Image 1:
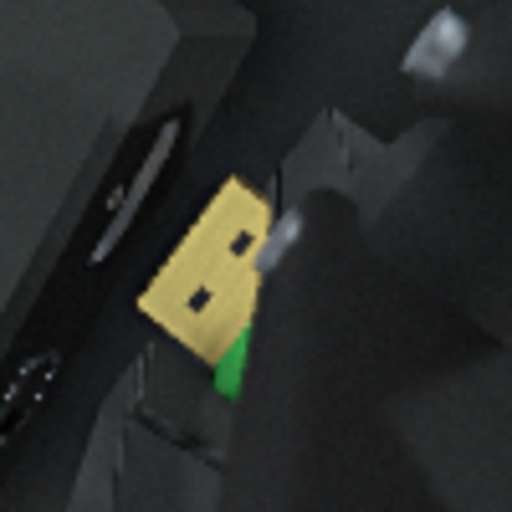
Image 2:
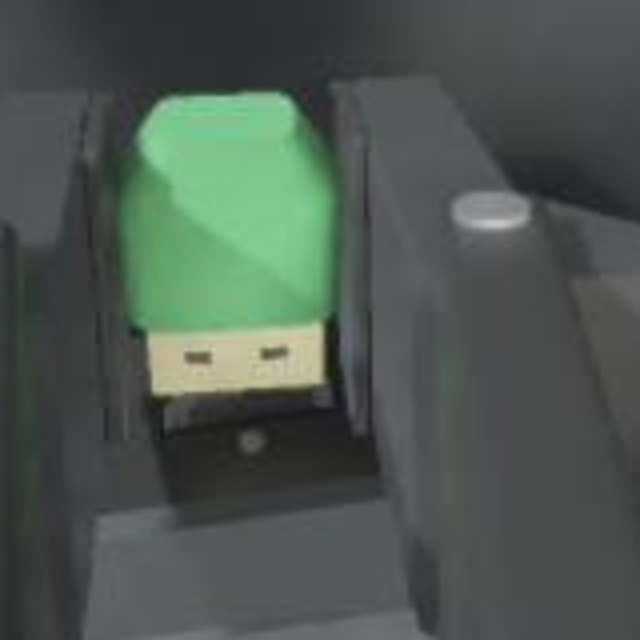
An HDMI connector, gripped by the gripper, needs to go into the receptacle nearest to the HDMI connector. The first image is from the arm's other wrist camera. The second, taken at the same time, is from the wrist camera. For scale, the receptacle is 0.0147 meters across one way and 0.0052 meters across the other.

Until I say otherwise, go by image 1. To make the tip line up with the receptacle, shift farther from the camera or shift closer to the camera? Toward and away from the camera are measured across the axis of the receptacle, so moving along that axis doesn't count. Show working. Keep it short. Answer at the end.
Image 1: tip at [189, 236], receptacle at [136, 191]
Image 2: tip at [237, 371], receptacle at [249, 396]
Let g be the gap along the axis, d the offset away from image 1's camera, and s the offset downward in image 1
s ≈ 0.9 mm
In image 1 it looks 5.8 mm out along the axis: 0.97 g + 0.25 d = 5.8
In image 2 it looks 2.3 mm out along the axis: 0.69 g + 0.67 d - 0.28 s = 2.3
Solving: g = 6.8 mm, d = -3.2 mm
So: farther

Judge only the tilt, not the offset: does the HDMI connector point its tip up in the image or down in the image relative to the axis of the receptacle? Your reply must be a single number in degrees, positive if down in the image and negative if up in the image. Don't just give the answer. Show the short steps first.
Tip at [189, 236]
10 mm back along its center line: [280, 310]
If it were straight, that would be at [288, 299]
The difference has a component of 13.4 px down in the image
At about 11.67 px/mm, that's 13.4 / 11.67 = 1.1 mm
Its tail end leans asin(1.1 / 10) = 6° that way, so its tip points up in the image
So: -6
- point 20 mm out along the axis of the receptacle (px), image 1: [328, 312]
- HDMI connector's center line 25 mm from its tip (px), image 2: [225, 139]
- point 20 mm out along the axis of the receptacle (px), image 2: [212, 229]
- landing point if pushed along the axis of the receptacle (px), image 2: [249, 425]
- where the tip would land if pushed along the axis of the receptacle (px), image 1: [123, 194]

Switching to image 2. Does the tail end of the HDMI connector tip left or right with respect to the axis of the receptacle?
right

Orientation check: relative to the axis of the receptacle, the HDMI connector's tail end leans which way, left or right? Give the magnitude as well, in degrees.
right, 7°
